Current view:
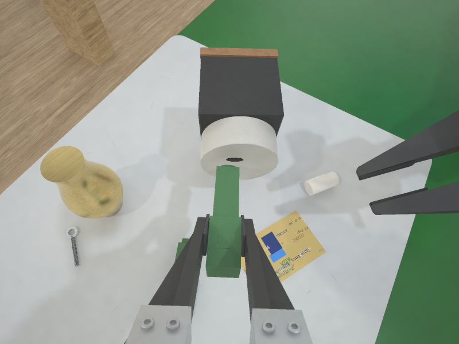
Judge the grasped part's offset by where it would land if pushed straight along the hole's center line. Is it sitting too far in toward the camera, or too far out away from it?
Too far in toward the camera
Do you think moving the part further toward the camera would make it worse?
Yes
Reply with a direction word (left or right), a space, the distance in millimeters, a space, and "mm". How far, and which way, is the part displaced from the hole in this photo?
left 5 mm
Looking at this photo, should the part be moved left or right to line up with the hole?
It should be moved right.
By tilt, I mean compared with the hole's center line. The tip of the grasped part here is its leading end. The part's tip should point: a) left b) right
a
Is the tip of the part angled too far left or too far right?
Too far right
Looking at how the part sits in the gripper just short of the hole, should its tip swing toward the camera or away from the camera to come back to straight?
Its tip should swing 12° toward the camera.
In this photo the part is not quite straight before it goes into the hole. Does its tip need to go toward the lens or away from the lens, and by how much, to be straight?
Toward the lens, 12°
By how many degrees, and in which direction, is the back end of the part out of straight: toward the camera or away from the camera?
12°, toward the camera
